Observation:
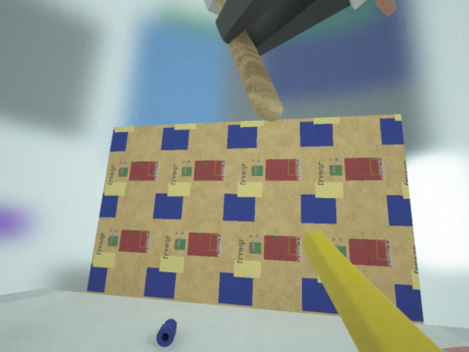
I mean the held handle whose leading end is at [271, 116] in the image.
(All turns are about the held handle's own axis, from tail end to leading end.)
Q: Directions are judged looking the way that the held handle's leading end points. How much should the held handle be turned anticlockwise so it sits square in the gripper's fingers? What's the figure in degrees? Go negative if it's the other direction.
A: 15.7
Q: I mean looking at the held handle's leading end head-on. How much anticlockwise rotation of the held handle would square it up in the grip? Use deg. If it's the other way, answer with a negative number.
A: -15.7
